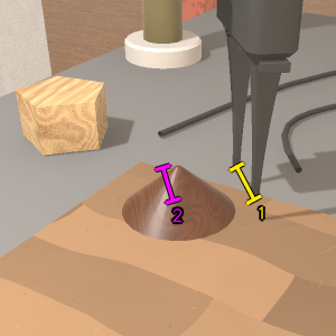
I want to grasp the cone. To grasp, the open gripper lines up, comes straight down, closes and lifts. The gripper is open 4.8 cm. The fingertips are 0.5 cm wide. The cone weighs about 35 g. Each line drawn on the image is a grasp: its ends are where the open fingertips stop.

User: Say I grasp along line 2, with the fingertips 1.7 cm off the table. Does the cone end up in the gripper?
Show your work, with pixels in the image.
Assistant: Open fingertips: [162, 167] and [173, 200]
Way in: a finger hits the cone at [175, 196].
Answer: No
